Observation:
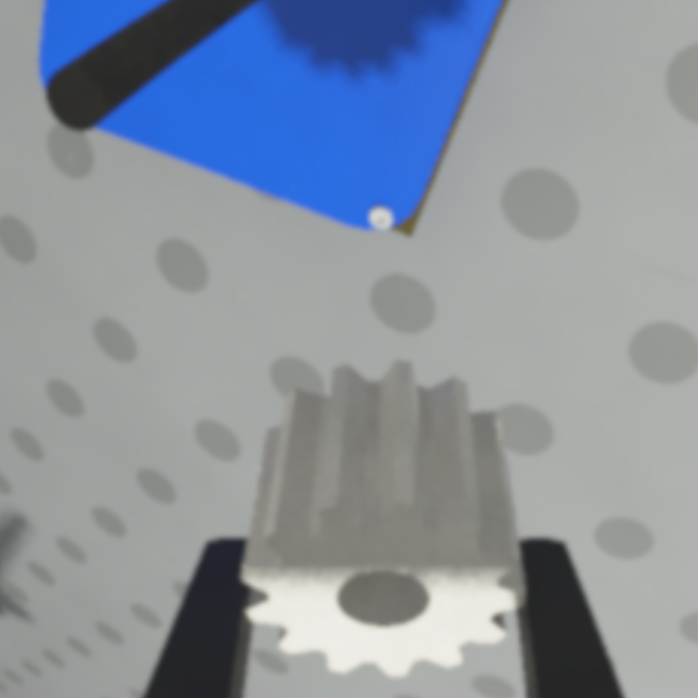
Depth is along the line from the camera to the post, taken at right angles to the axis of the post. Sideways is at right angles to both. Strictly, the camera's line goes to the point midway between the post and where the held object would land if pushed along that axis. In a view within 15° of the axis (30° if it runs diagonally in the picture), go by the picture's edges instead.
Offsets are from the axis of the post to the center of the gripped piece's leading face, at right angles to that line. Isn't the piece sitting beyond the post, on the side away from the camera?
Yes

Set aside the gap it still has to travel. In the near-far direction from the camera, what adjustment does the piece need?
Move it nearer the camera.

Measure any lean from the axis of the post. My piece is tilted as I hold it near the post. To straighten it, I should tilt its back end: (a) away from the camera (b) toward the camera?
a

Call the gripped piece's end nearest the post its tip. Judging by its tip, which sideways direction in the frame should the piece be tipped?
Right

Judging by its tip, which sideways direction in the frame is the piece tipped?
Left

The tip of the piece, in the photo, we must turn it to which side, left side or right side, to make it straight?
right

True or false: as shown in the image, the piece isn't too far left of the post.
True

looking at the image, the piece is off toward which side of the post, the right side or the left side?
the right side

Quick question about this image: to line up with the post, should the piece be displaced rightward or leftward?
It should be displaced leftward.
